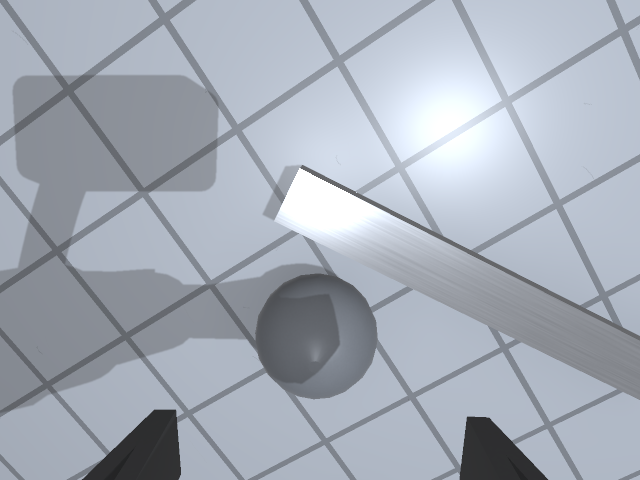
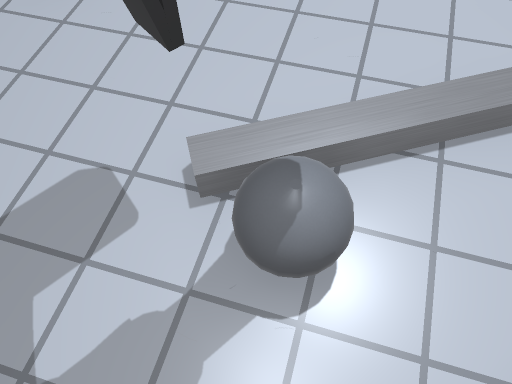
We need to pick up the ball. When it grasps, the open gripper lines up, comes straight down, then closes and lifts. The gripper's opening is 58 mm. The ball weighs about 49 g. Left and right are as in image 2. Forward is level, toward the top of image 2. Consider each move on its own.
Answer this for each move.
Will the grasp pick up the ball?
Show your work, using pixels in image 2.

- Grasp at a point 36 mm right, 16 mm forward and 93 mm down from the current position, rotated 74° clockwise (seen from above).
Open fingertips: [285, 119] and [392, 171]
Their height above the table: 31 mm
Way in: clear.
Between the pads: nothing. They close 9 mm to the side of it.
Answer: No

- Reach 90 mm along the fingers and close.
Open fingertips: [210, 206] and [306, 137]
Their height above the table: 34 mm
Way in: clear.
The fingers overlap it by 14 mm from their tips.
They meet a corner or a slope.
That's too steep for friction to hold.
Answer: No
